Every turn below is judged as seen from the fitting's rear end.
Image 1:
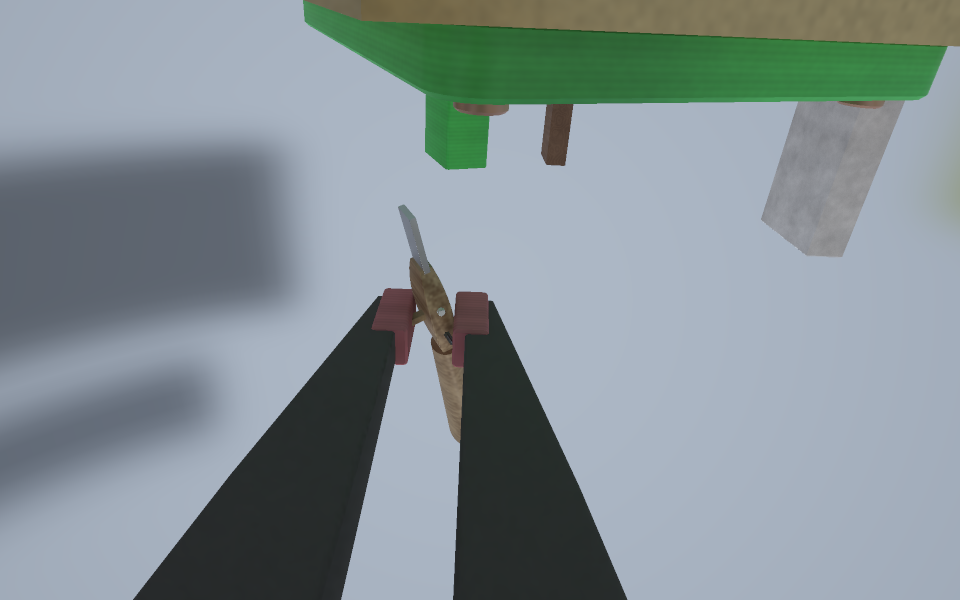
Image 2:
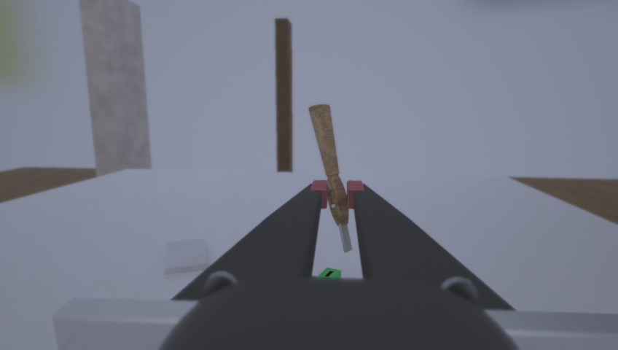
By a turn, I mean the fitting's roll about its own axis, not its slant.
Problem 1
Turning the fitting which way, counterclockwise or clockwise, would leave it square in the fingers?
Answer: counterclockwise
